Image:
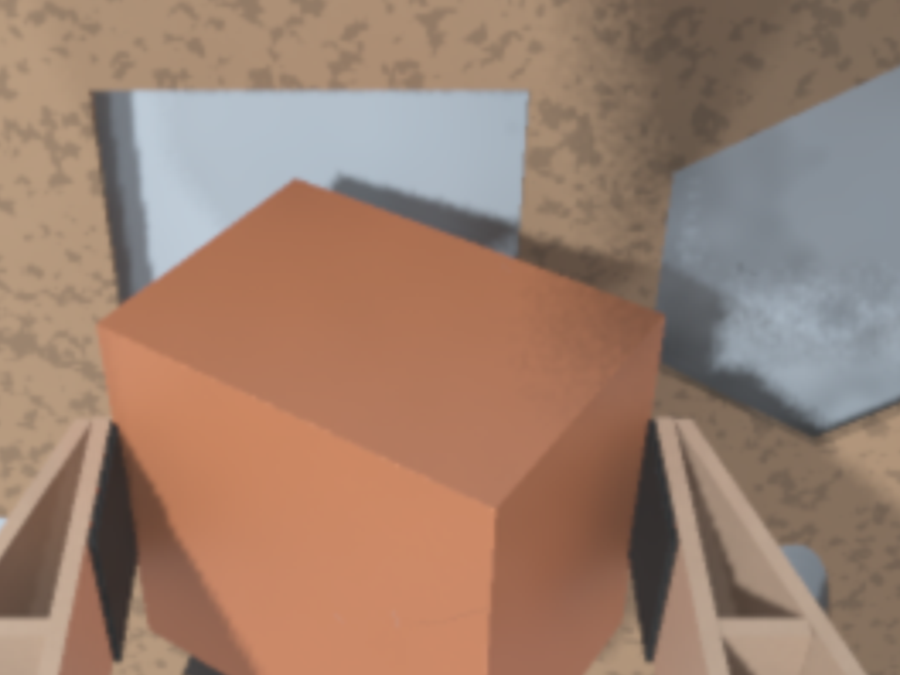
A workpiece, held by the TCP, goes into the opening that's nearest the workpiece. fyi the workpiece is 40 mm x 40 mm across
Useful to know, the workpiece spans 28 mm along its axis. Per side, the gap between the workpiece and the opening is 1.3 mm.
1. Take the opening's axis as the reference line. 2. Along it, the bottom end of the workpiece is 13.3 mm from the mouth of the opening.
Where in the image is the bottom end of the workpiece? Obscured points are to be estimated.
(463, 404)
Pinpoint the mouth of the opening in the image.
(315, 273)
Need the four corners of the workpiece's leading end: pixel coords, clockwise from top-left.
(295, 176), (666, 314), (622, 621), (312, 471)
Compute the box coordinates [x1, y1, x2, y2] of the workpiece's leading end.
[295, 176, 666, 621]
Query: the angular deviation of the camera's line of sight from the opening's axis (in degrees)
34
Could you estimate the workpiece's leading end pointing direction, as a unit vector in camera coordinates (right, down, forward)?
[0.57, -0.52, 0.64]
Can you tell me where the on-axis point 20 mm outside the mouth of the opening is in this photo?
(307, 391)
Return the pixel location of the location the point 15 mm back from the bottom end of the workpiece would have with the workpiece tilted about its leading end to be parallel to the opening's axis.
(470, 506)
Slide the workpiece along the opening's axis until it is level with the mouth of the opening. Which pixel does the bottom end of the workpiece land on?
(457, 327)
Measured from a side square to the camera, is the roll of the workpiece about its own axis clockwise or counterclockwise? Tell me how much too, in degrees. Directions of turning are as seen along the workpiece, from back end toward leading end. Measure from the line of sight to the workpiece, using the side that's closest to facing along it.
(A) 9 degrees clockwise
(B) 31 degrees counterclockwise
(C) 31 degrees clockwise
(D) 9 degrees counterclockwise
B
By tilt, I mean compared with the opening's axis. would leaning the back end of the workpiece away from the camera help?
no
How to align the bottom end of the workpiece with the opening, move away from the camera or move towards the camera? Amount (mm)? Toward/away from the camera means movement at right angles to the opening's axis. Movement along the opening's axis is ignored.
7 mm towards
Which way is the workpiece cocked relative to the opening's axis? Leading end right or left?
Right
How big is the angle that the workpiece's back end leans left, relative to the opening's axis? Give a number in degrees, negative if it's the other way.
+35
